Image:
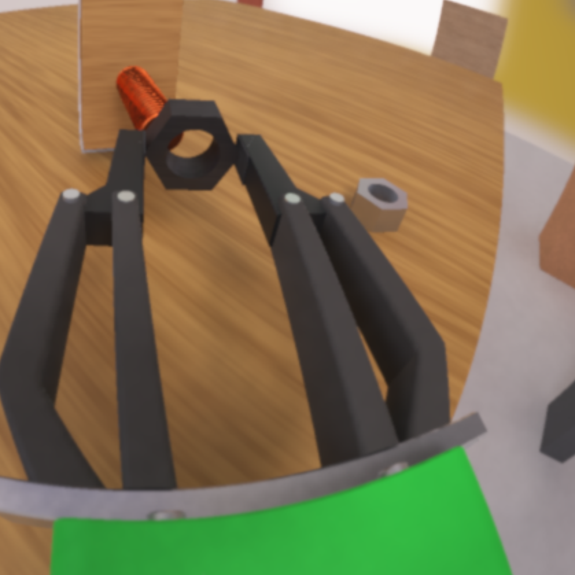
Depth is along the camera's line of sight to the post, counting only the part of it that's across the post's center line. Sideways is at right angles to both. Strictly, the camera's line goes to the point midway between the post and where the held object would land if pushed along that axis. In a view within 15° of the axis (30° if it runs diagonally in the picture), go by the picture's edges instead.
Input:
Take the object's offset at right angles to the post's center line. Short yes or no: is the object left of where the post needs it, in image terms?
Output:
No
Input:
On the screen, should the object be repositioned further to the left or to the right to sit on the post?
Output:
It should be repositioned further to the left.
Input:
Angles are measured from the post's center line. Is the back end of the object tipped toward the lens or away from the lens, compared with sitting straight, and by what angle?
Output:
Toward the lens, 7.3°
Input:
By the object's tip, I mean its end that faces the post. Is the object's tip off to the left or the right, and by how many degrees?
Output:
The right, 10.0°
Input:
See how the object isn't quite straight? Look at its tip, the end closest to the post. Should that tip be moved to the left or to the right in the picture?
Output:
Left
